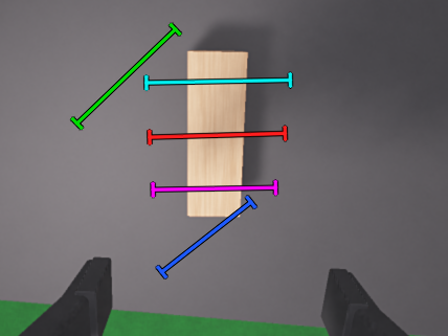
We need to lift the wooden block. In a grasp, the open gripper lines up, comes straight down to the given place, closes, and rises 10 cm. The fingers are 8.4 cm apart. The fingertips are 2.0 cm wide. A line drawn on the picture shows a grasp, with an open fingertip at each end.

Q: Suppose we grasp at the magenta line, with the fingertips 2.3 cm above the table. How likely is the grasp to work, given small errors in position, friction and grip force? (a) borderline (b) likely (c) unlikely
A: b
